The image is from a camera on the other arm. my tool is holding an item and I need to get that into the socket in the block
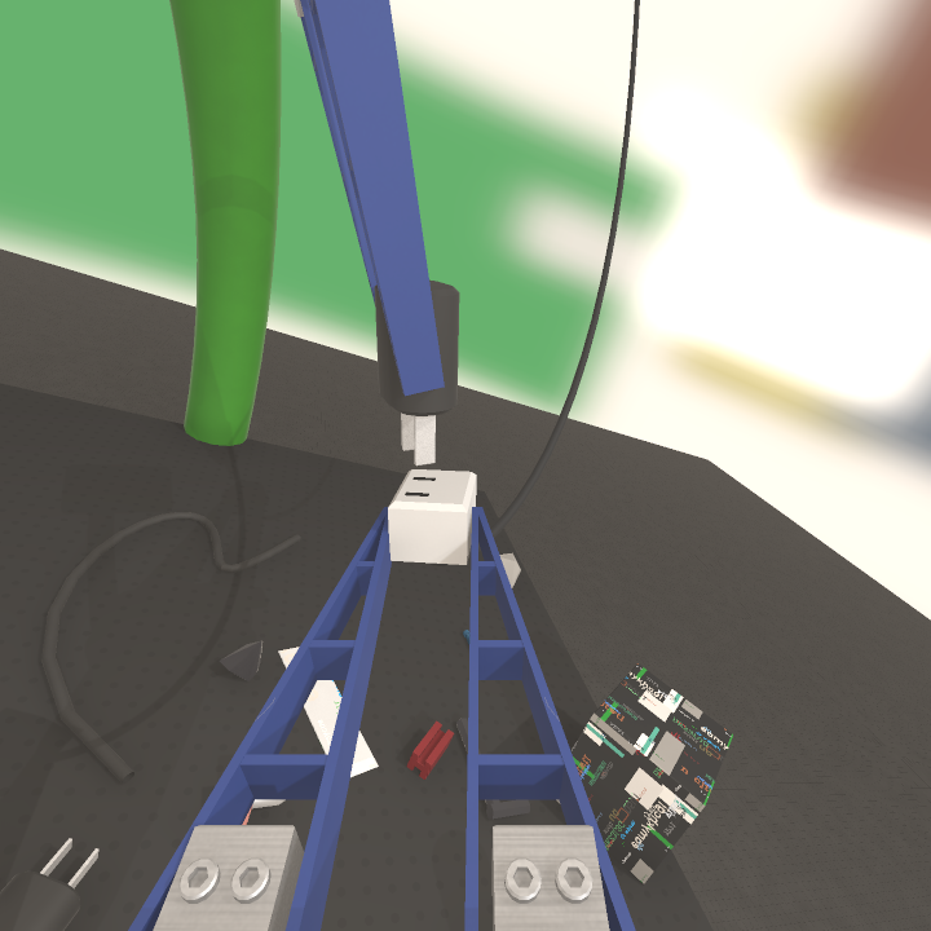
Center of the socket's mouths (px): (420, 486)
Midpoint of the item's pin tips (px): (418, 456)
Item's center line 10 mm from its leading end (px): (417, 427)
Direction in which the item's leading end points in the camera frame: [-0.04, 0.91, 0.42]
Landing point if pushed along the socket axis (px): (418, 478)

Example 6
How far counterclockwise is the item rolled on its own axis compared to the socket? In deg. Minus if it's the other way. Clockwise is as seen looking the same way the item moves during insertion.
30

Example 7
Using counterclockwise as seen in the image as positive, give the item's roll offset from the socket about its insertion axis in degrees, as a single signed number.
30

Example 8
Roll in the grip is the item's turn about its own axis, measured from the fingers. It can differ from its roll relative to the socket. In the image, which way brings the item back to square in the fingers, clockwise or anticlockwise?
clockwise

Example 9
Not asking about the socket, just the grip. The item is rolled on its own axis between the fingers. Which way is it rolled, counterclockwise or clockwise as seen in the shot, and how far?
Counterclockwise, 10°

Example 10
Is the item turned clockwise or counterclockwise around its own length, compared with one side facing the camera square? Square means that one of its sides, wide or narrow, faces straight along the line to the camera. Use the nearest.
Counterclockwise

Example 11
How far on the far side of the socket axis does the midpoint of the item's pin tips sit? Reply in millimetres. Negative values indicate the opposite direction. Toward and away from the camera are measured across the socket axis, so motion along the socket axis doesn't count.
6.3

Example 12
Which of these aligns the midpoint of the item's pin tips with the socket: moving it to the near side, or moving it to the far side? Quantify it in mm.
6.3 mm to the near side
